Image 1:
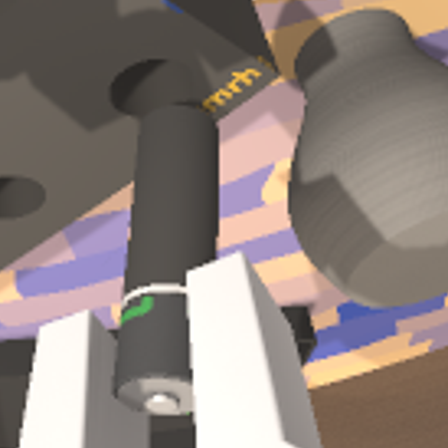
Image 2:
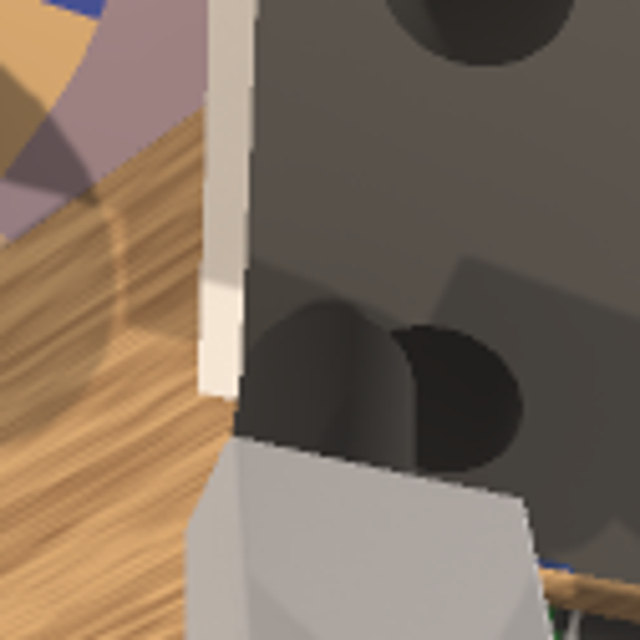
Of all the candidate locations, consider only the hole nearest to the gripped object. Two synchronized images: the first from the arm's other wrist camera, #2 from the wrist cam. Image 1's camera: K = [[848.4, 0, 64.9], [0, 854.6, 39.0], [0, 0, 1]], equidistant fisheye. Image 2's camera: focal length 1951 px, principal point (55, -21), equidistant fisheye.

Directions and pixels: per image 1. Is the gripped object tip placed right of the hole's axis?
Yes

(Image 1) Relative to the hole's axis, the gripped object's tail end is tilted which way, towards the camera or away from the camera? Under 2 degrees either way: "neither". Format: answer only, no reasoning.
Towards

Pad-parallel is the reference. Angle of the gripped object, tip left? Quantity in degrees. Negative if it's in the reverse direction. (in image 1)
-10

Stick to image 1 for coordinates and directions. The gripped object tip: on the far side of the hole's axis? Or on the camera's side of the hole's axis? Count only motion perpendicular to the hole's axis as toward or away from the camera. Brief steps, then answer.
Image 1: tip at (179, 131), hole at (152, 89)
Image 2: tip at (326, 384), hole at (434, 401)
Let g be the gap along the axis, d the offset away from image 1's camera, and s the offset to the right in image 1
s ≈ 2.8 mm
In image 1 it looks 8.3 mm out along the axis: 0.77 g + 0.64 d - 0.01 s = 8.3
In image 2 it looks -8.9 mm across the axis (right is positive): -0.92 d - 0.39 s = -8.9
Solving: g = 3.8 mm, d = 8.5 mm
=> Far side

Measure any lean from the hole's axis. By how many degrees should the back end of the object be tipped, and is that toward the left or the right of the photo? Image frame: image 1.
13°, toward the right.
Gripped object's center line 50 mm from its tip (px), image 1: (162, 397)
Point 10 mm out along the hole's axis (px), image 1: (163, 135)
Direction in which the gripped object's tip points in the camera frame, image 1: [0.13, -0.68, 0.72]
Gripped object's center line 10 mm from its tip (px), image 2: (321, 445)
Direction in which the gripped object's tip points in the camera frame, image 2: [0.16, -0.29, 0.94]
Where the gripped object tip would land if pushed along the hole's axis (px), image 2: (338, 359)
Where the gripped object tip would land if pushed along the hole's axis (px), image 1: (174, 114)
